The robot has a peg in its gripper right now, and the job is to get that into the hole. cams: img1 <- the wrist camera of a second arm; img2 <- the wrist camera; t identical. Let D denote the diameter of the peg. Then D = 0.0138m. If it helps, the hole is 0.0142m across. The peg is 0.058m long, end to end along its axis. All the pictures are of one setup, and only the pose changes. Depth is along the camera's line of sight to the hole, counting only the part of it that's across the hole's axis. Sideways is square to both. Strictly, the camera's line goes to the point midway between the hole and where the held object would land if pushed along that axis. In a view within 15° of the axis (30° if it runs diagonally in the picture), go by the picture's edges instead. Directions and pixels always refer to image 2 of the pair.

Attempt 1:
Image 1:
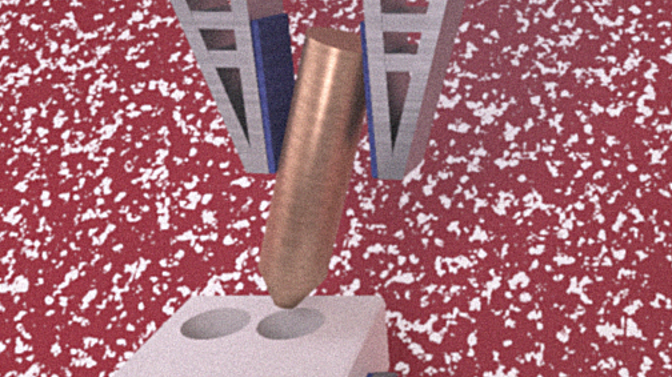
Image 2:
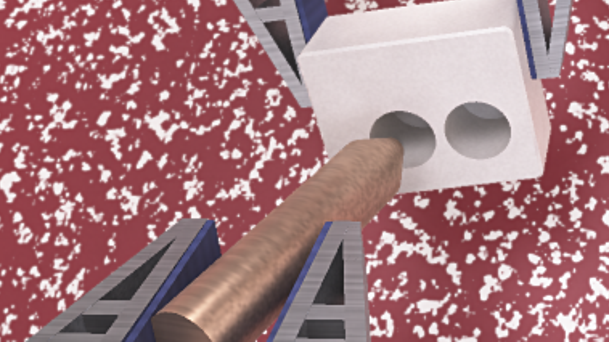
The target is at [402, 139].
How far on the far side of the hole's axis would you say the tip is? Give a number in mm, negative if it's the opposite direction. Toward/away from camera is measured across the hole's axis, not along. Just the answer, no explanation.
-1.5
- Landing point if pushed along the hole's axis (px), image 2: [400, 132]
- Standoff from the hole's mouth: 5.9 mm

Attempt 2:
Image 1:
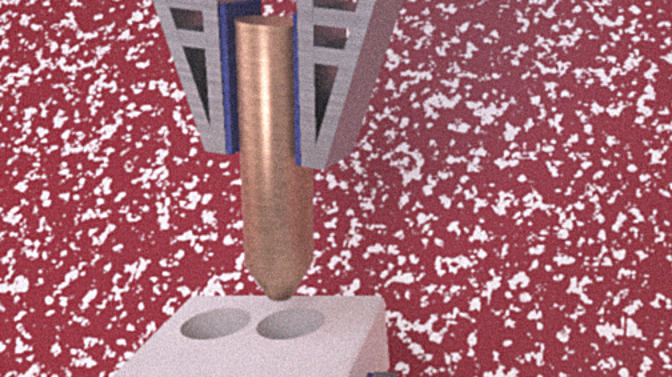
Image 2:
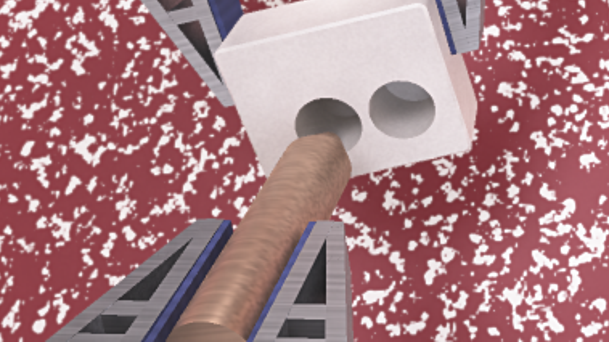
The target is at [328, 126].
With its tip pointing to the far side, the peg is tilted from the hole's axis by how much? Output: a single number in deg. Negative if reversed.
-3
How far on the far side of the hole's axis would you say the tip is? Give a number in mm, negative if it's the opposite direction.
-0.9
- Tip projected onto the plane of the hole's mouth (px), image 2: [336, 126]
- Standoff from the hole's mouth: 6.3 mm

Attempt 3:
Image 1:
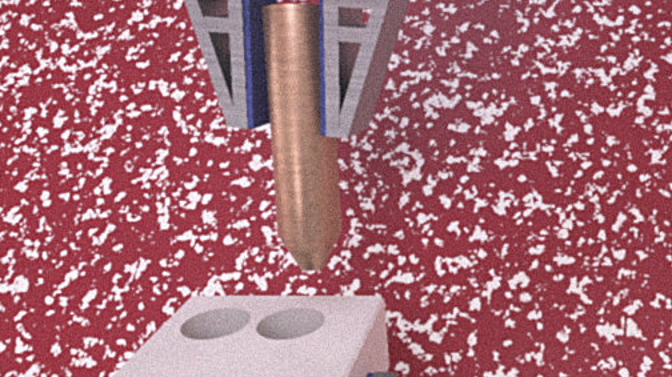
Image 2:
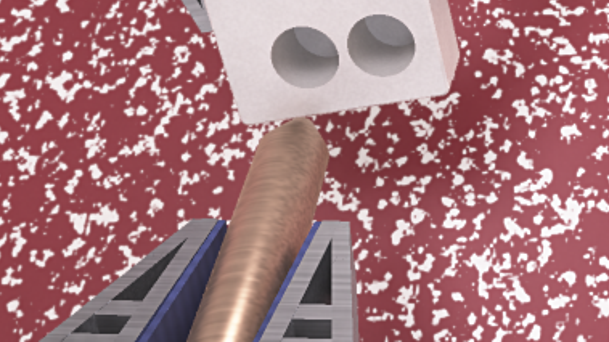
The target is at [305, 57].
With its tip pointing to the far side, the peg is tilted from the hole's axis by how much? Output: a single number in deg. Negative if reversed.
-7
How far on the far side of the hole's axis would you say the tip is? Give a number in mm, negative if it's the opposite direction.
+9.8
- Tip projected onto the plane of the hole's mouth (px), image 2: [311, 109]
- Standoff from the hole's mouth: 7.3 mm

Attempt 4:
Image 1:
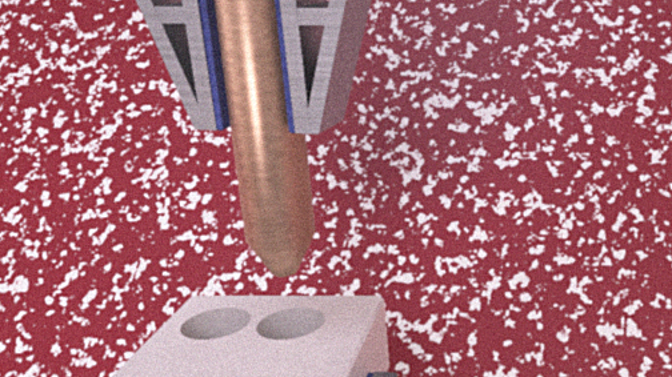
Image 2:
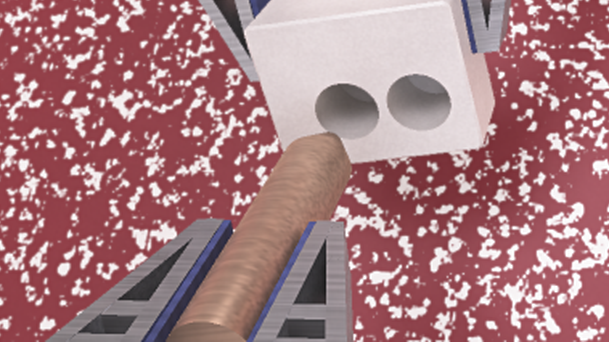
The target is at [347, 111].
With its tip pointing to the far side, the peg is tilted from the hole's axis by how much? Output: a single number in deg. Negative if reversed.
0
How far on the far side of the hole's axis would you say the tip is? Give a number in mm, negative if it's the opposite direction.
0.0
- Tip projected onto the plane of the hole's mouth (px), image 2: [347, 111]
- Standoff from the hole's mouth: 12.0 mm

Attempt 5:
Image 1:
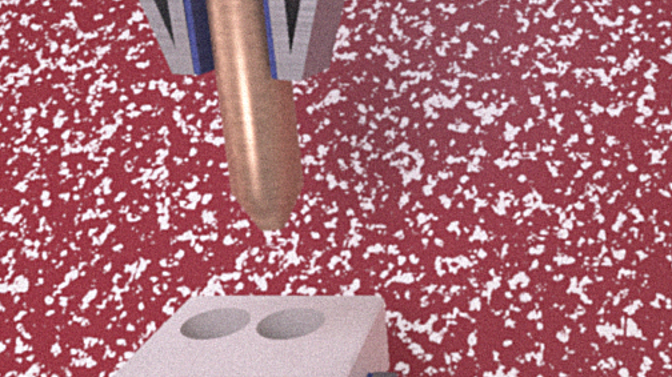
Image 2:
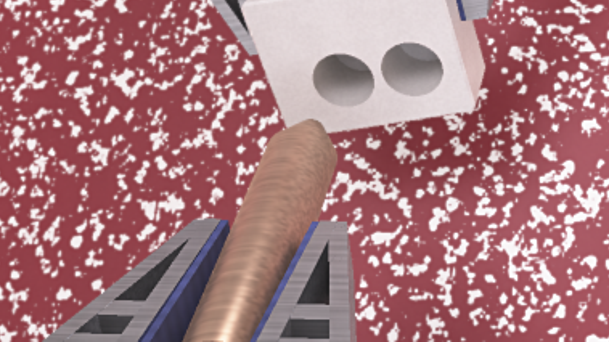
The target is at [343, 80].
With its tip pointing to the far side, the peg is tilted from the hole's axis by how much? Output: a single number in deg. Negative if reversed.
-2
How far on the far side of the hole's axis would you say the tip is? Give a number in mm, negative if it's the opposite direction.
-2.3
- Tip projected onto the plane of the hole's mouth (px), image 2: [342, 70]
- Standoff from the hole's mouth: 23.1 mm

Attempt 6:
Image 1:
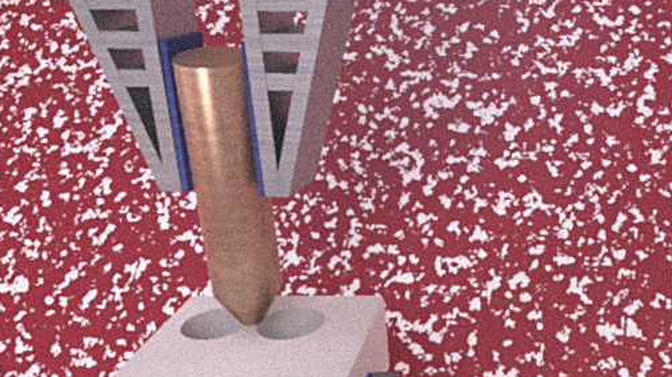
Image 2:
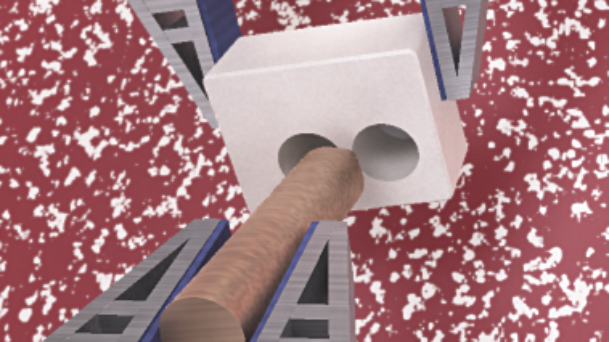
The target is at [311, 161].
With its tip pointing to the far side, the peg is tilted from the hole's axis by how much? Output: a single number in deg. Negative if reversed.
+5
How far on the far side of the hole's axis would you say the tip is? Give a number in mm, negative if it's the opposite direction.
-5.2
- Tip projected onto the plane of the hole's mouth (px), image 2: [347, 156]
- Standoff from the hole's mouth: 1.2 mm
